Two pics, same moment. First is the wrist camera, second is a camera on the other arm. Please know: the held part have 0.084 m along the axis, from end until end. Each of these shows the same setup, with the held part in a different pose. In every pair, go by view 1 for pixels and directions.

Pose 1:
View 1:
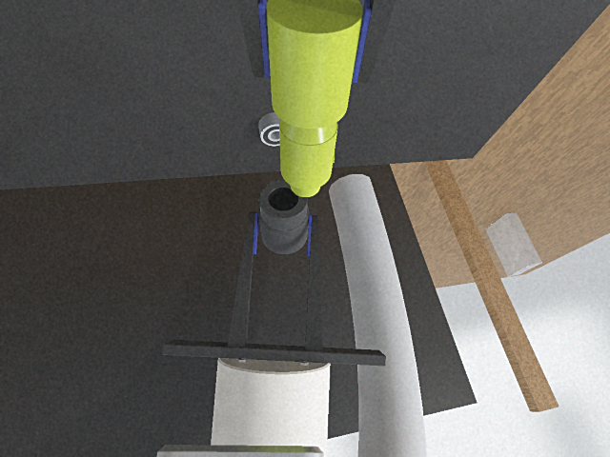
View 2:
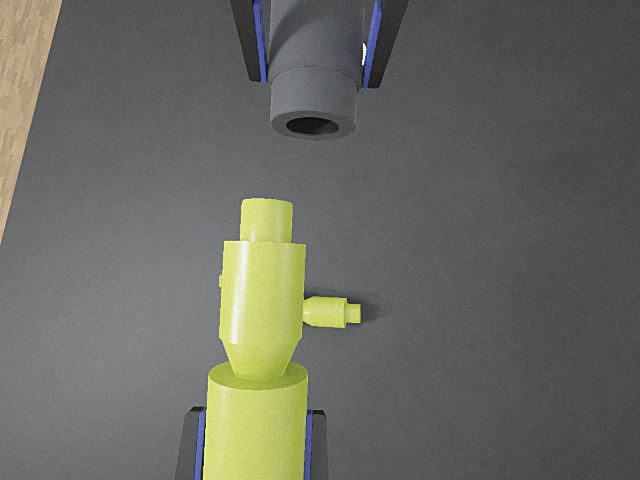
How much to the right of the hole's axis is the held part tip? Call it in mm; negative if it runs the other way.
+12

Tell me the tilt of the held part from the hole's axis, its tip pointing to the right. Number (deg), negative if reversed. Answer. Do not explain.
0

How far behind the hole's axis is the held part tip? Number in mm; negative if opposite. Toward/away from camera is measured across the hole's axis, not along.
-12

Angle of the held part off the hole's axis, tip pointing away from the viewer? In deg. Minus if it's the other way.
0

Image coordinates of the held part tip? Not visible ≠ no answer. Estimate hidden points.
(305, 185)

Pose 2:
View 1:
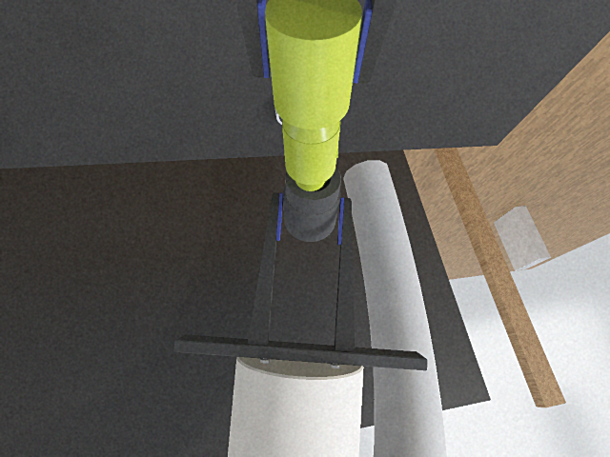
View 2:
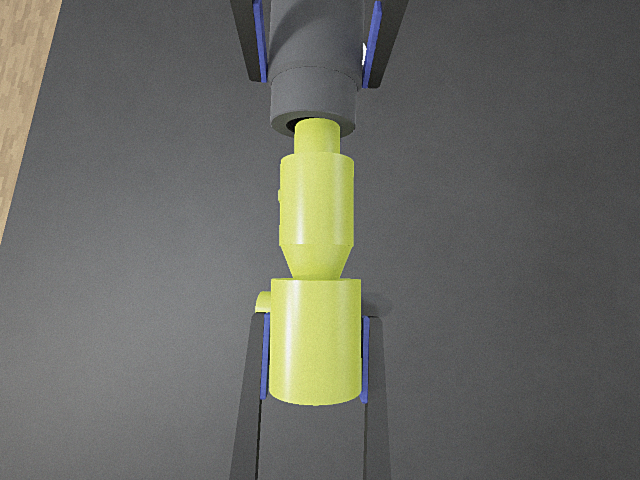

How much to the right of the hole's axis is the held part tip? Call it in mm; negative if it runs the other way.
-2

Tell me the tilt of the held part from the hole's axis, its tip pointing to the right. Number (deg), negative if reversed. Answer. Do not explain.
+2

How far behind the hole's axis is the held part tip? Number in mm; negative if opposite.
-2

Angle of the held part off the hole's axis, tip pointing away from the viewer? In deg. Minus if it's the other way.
+2

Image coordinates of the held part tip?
(310, 179)

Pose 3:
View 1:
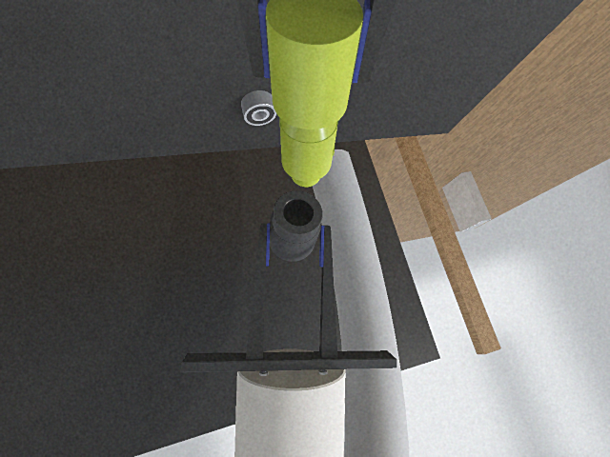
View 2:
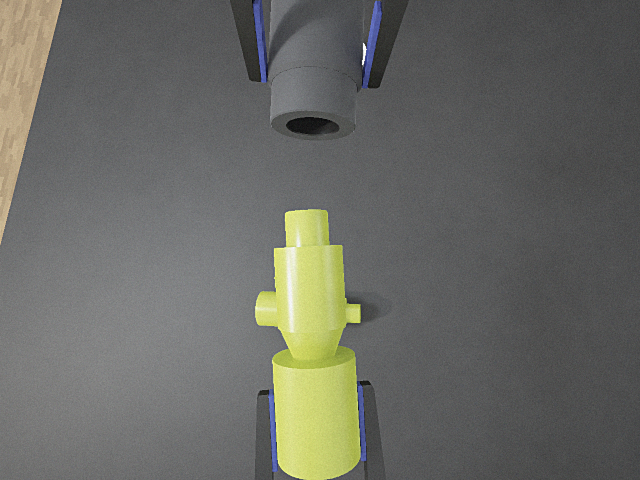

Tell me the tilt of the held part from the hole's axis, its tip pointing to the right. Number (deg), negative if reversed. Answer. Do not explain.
+6

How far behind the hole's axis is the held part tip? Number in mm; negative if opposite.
+7

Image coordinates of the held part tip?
(305, 175)

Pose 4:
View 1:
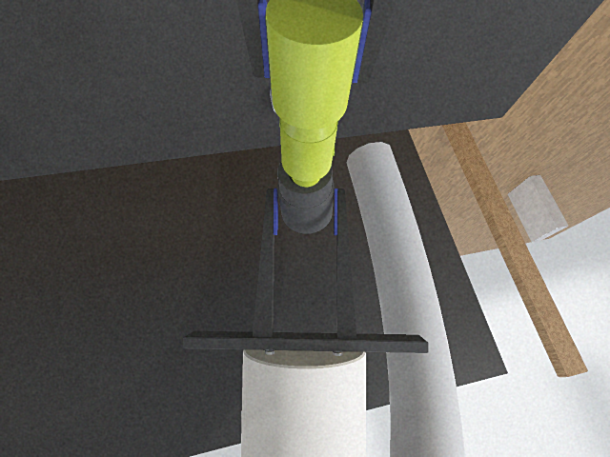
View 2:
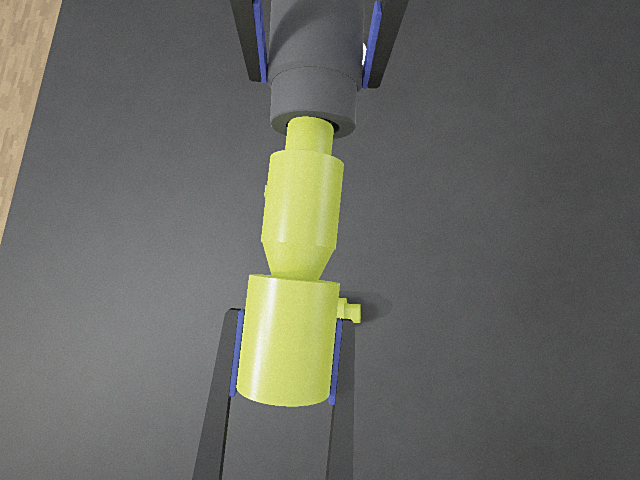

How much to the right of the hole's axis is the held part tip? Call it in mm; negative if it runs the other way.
0

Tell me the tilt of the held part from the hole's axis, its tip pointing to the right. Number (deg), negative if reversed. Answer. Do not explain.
-3

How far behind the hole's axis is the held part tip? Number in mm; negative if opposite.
-3

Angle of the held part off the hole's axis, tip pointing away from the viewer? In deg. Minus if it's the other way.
+2

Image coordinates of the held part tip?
(305, 175)
